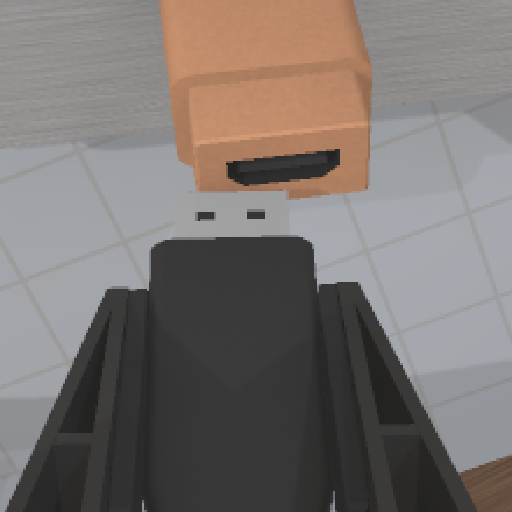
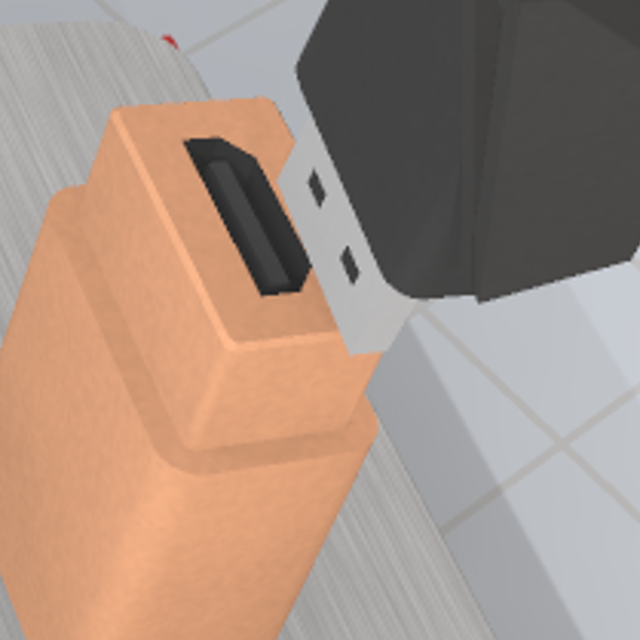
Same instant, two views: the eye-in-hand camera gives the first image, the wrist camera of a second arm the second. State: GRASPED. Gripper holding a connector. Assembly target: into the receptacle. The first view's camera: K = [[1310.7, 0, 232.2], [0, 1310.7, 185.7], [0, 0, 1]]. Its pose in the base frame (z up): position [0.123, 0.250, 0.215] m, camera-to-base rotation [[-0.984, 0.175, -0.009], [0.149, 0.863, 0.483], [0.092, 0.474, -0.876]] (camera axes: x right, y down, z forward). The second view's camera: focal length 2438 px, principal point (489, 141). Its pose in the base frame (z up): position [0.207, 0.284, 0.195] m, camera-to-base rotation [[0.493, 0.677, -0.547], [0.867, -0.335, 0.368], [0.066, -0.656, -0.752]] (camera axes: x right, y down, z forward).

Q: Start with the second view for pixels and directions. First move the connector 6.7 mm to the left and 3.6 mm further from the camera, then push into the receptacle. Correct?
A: Not yet. Swing the connector's rear end 3.2 deg to the left and 4.2 deg further from the camera, pivoting on its leading end. Then make that move, and guide it straight in.
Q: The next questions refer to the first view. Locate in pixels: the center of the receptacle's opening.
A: (283, 168)
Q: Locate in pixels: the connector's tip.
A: (230, 202)
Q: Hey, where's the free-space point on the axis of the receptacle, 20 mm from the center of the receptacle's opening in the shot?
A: (307, 292)
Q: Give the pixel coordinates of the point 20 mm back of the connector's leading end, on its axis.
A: (233, 329)
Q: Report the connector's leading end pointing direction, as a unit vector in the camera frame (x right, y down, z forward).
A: [-0.02, -0.73, 0.69]
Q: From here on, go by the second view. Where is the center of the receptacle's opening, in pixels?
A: (252, 213)
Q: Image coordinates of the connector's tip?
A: (341, 265)
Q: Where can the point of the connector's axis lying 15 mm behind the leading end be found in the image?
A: (425, 113)
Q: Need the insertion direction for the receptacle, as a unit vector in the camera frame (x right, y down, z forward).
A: [-0.34, 0.71, 0.61]
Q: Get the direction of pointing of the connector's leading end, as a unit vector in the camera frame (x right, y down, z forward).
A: [-0.38, 0.64, 0.67]
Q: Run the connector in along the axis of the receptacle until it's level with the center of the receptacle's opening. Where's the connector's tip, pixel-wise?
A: (332, 287)
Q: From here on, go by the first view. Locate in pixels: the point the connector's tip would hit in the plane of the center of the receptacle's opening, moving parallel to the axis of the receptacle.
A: (228, 190)
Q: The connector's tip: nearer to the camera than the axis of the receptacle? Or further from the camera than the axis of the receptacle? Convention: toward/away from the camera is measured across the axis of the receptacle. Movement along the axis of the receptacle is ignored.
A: further
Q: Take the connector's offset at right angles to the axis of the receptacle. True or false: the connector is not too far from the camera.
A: False
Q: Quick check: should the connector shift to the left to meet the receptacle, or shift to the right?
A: It should shift to the right.
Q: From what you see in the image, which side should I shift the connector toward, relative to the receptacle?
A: The right
